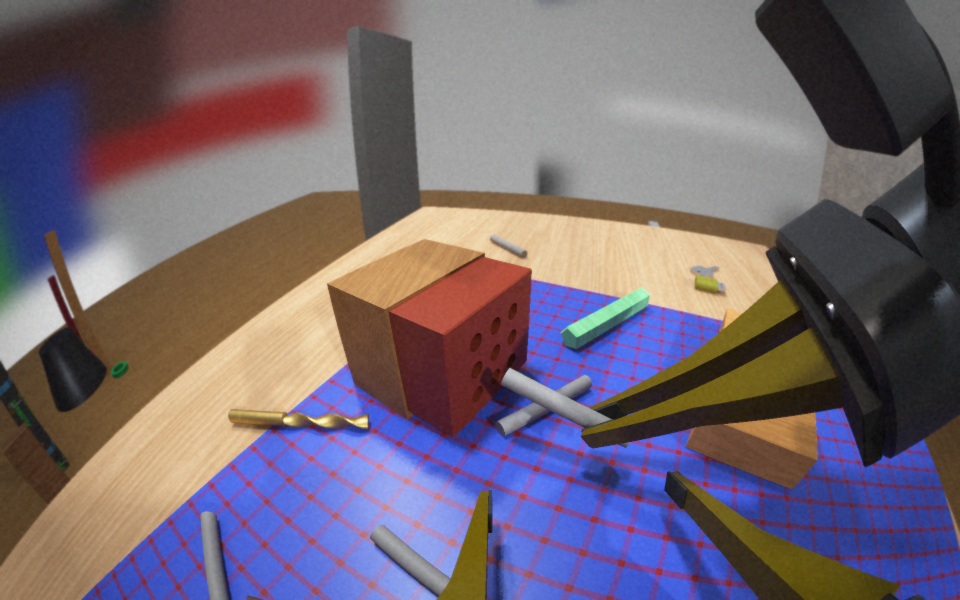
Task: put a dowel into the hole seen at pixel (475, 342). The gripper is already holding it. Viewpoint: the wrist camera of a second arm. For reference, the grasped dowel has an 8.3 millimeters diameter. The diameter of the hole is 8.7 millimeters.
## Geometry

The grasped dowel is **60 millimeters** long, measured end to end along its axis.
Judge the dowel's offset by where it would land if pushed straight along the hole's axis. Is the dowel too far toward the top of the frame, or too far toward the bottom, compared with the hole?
Too far toward the bottom
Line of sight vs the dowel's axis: 81°
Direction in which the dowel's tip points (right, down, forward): [-0.85, -0.42, 0.32]

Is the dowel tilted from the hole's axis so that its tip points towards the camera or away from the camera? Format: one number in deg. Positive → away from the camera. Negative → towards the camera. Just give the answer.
-13

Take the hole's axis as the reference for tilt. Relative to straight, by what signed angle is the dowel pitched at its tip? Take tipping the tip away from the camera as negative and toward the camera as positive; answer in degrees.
+13°
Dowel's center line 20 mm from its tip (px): [546, 397]
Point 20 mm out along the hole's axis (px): [516, 358]
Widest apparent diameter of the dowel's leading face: 19 px
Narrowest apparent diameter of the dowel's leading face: 3 px
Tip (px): [505, 376]

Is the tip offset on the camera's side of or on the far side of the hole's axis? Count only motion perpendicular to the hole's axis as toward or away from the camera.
Far side

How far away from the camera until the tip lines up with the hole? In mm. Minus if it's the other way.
-8.8

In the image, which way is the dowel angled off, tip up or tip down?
Tip up

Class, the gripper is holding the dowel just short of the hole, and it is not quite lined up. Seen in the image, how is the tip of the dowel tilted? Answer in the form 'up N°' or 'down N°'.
up 5°
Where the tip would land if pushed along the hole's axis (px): [477, 364]
